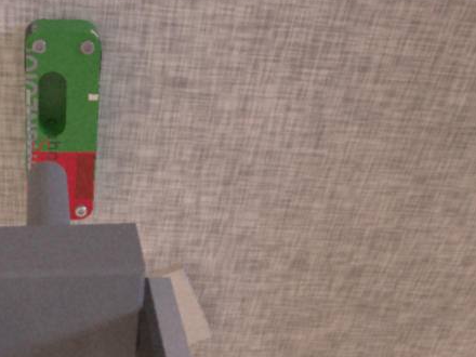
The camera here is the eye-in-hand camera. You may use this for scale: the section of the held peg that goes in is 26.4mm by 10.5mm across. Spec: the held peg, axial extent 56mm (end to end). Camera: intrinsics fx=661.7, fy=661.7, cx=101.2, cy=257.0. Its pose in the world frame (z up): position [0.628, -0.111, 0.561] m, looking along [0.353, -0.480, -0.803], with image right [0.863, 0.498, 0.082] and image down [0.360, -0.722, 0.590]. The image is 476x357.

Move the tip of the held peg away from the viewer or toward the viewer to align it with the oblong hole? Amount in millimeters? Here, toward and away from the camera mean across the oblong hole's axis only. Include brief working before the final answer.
Tip at (47, 202), oblong hole at (52, 105)
Gap along the axis ≈ 87.4 mm
Pushed straight in, it lands at (44, 82)
Its miss has a component of 23.1 px toward the viewer
Scale that way ≈ 2.48 px/mm
Offset = 23.1 / 2.48 = 9.3 mm
Final answer: away, 9.3 mm
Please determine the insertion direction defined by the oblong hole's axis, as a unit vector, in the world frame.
[0.00, 0.00, -1.00]
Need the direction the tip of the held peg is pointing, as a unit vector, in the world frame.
[0.00, 0.00, -1.00]
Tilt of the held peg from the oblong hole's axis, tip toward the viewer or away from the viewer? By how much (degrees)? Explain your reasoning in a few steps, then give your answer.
Tip at (47, 202)
50 mm back along its center line: (51, 325)
If it were straight, that would be at (51, 325)
The difference has a component of 0.0 px toward the viewer
At about 3.5 px/mm, that's 0.0 / 3.5 = 0.0 mm
Its tail end leans asin(0.0 / 50) = 0° that way
Final answer: 0 deg
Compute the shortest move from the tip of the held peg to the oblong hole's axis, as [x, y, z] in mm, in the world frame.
[7.1, -6.7, 0.0]
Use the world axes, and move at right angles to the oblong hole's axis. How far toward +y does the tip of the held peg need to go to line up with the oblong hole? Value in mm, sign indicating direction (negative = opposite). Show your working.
Move to the right ≈ 2.8 mm, along [0.87, 0.49, 0.00]
Move away from the viewer ≈ 9.3 mm, along [0.49, -0.87, 0.00]
y: 2.8 × 0.49 + 9.3 × -0.87 = -6.7 mm
Final answer: -6.7
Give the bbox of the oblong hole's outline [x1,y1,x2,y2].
[38, 72, 66, 136]
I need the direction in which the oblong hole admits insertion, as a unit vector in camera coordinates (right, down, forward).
[-0.08, -0.59, 0.80]
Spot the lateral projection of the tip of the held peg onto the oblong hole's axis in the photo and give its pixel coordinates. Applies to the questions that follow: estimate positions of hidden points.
(59, 230)
